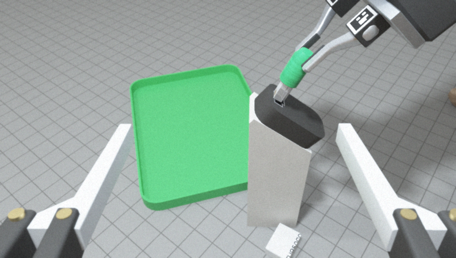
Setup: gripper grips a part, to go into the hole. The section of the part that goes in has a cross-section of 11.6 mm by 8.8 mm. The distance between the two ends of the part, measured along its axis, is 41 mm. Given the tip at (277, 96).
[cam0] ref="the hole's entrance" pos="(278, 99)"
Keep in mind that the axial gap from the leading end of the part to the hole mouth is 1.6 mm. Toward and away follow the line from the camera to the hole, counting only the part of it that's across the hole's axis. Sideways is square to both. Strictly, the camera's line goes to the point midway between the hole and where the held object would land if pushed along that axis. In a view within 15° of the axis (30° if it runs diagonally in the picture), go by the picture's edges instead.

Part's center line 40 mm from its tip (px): (307, 52)
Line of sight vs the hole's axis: 63.5 deg
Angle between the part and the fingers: 16.8 deg
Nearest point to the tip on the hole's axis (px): (279, 97)
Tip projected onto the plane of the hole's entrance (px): (276, 97)
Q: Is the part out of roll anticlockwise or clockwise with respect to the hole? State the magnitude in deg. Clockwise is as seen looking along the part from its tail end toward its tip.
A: Can't tell exactly from this view: probably between 27.0 deg clockwise and 4.0 deg anticlockwise. A closer look or another angle would help.
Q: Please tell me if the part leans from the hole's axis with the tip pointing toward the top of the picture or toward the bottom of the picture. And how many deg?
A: Down, 12.3 deg
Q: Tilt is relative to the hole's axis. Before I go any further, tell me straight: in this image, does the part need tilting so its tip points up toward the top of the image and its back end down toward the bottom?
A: Yes
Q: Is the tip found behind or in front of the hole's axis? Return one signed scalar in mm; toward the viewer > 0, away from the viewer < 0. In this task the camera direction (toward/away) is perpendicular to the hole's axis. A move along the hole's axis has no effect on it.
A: 1.0
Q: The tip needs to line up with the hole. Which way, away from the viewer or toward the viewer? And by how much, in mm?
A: Away, 1.0 mm
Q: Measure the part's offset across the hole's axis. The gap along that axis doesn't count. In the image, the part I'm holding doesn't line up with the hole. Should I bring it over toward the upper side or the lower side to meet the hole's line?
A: lower
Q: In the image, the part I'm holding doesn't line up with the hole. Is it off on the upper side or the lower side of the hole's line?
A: upper
